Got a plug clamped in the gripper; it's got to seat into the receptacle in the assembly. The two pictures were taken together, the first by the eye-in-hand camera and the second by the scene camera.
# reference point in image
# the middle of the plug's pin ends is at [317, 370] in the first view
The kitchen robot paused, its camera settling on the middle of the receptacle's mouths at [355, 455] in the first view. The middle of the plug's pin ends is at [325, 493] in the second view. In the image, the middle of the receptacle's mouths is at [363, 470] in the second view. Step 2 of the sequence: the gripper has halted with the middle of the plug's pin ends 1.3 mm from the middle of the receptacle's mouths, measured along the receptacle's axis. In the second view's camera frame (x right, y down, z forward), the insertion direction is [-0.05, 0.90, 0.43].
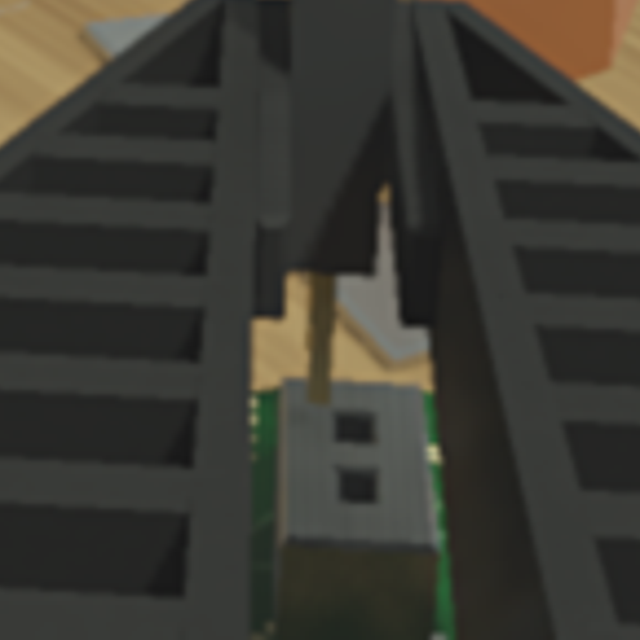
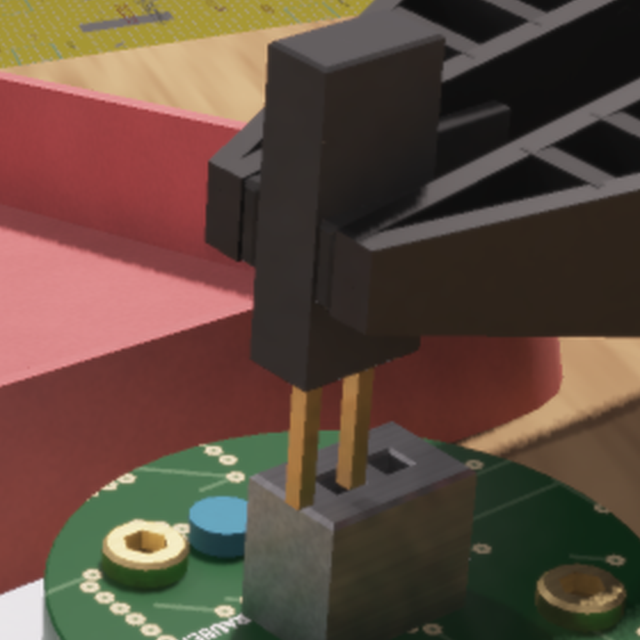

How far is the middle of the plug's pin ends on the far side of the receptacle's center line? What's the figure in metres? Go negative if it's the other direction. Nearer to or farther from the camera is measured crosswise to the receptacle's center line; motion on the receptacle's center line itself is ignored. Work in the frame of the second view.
-0.006
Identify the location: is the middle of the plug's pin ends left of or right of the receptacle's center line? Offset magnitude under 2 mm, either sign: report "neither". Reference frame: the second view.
Left
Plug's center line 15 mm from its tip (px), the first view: [328, 178]
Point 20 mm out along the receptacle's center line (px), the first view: [373, 186]
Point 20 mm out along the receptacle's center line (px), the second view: [381, 236]
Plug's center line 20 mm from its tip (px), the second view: [342, 253]
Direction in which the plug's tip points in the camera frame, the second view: [-0.05, 0.90, 0.43]
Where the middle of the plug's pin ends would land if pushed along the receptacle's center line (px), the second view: [324, 508]
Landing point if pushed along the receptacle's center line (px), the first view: [316, 386]
